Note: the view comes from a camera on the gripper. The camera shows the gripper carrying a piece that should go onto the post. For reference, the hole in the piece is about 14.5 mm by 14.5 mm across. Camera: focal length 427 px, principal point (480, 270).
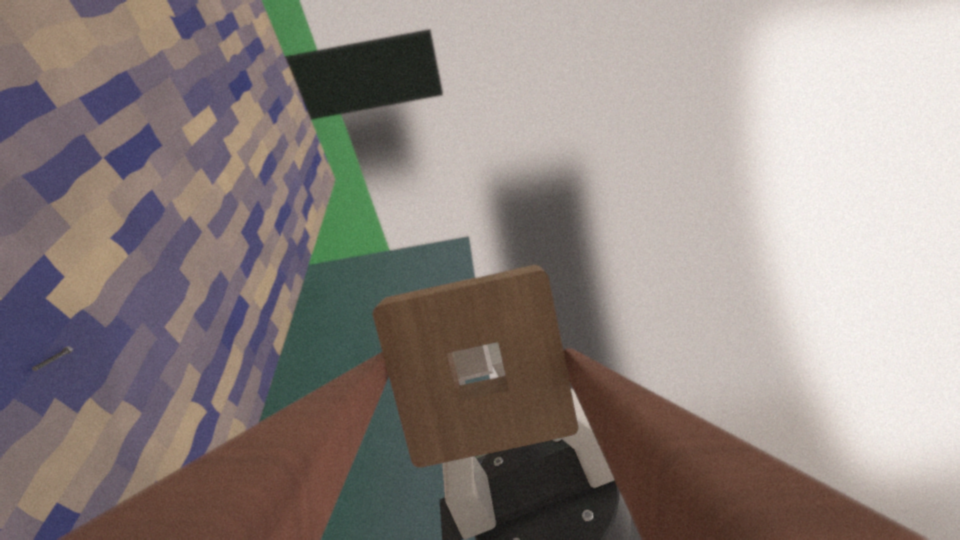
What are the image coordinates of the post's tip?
(471, 360)
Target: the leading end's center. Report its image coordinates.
(477, 358)
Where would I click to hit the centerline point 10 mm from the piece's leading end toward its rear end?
(477, 370)
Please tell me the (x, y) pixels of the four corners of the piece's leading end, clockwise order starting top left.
(379, 298), (540, 263), (571, 415), (418, 447)
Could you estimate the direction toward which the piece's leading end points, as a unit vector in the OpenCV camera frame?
[-0.01, -0.15, 0.99]
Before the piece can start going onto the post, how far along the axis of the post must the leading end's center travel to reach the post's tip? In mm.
Can't tell exactly when looking along the axis: about 17 to 33 mm. A side view would help.
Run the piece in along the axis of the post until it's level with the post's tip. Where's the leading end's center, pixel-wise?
(475, 347)
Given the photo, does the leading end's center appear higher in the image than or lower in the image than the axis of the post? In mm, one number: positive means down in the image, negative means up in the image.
-4.5
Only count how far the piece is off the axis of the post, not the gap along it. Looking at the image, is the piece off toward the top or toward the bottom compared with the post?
It's off toward the top of the image.
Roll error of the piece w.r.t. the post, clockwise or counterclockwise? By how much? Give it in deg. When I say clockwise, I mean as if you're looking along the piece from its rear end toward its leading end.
0°
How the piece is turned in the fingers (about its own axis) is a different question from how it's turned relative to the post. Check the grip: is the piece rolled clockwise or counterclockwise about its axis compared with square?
Counterclockwise
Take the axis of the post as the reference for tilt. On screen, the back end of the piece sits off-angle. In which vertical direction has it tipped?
Down
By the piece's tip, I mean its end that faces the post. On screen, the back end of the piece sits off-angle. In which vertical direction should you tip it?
Up
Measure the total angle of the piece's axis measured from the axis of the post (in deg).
9°
